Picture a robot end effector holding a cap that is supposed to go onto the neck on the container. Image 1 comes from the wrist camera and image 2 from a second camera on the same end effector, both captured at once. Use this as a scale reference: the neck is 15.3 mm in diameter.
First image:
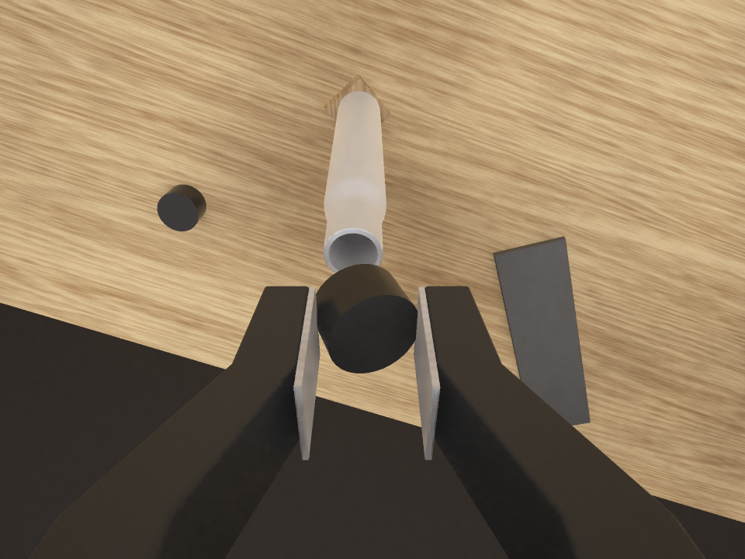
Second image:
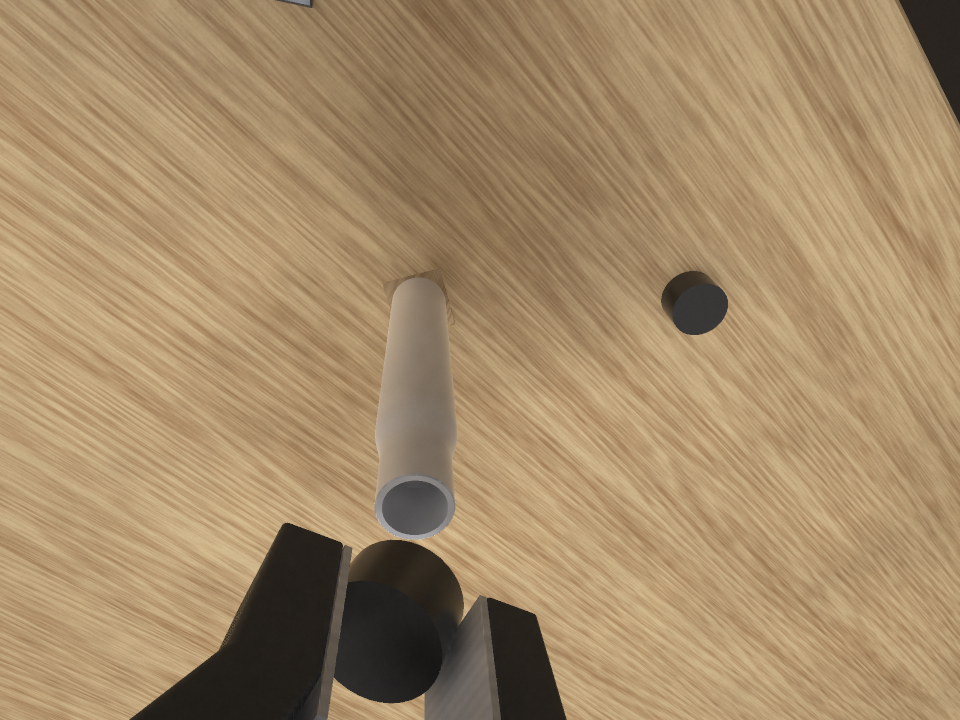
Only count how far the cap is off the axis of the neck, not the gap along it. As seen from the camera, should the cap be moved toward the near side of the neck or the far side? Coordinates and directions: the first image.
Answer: far
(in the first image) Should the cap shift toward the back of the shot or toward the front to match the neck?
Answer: Toward the back
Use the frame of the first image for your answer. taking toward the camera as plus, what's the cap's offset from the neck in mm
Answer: +1.4 mm
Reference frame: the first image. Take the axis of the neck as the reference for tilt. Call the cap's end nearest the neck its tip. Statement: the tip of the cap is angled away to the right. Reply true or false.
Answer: false
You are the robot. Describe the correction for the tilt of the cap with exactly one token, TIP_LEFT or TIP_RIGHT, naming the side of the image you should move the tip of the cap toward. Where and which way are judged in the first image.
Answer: TIP_RIGHT
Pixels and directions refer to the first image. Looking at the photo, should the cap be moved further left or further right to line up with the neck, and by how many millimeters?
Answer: Further left, 0.9 mm
